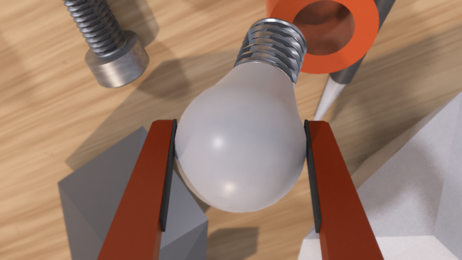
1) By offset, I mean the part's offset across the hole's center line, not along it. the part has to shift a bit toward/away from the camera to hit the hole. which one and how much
away, 3 mm

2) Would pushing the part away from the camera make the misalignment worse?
No

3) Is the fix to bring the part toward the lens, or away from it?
Away from the lens, 3 mm.

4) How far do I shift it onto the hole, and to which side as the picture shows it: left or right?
13 mm to the right

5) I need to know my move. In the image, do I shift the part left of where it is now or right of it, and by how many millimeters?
Right of it, 13 mm

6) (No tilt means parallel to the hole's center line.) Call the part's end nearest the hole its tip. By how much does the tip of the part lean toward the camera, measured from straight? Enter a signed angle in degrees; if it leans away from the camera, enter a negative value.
10°

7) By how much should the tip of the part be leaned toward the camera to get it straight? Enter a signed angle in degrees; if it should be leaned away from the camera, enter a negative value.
-10°

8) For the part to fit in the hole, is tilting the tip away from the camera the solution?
Yes

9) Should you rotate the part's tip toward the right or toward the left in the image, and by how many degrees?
Toward the left, 18°

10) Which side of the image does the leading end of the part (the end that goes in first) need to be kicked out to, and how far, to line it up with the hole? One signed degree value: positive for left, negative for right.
18°

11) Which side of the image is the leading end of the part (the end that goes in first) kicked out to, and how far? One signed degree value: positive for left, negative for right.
-18°
